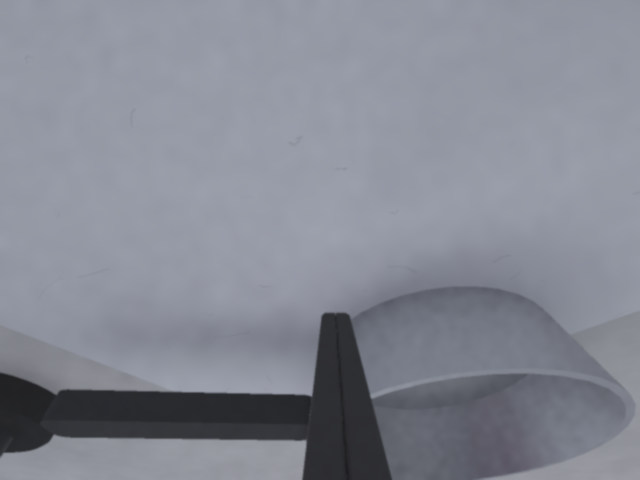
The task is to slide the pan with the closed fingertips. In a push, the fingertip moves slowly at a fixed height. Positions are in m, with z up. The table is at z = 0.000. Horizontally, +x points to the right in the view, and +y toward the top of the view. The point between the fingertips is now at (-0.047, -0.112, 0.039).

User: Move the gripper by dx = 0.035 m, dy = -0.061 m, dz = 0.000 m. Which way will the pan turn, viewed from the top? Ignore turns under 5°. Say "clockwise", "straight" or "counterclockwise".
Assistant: straight
